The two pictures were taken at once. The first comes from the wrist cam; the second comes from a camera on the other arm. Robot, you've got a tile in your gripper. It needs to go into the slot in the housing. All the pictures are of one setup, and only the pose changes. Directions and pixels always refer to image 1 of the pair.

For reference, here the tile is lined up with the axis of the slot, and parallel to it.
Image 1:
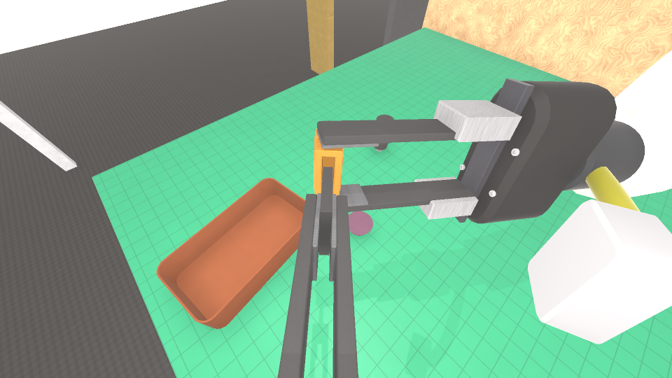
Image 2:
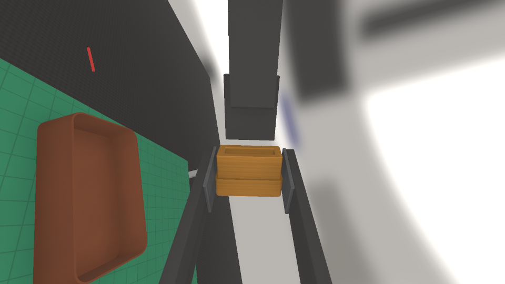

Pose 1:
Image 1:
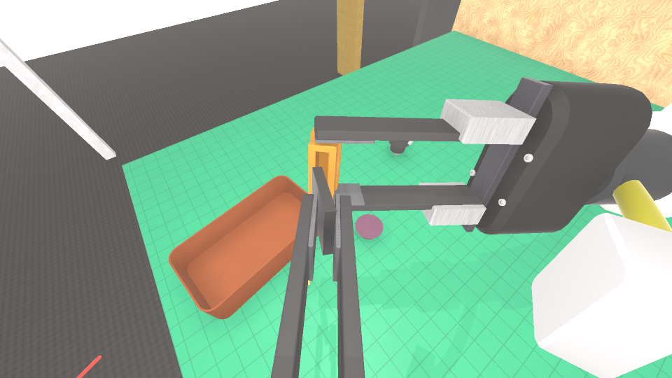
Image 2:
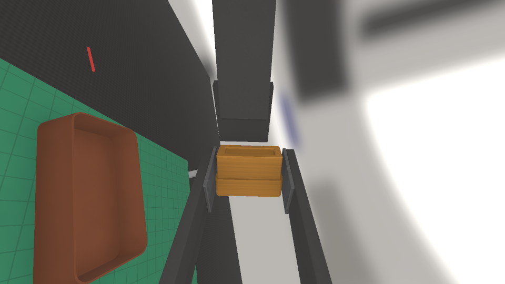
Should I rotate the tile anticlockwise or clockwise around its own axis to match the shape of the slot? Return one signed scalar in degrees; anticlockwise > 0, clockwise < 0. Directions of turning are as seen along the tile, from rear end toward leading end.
0
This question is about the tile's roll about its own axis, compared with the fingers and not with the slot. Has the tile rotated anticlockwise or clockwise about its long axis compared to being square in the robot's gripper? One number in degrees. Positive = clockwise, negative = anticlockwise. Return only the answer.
0
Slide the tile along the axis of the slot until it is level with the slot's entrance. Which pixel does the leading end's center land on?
(318, 181)

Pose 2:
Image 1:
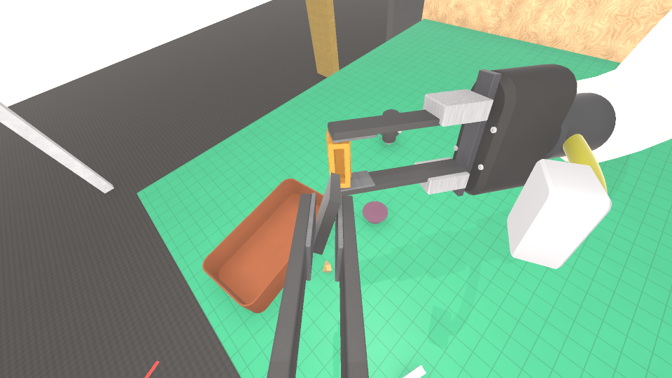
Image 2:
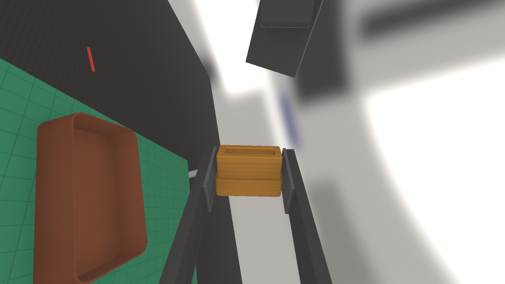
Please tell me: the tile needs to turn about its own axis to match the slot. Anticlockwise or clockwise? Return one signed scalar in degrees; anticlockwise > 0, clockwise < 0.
21
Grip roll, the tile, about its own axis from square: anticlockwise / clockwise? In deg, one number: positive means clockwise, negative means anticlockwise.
14
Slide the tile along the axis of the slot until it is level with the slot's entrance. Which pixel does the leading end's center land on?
(329, 156)
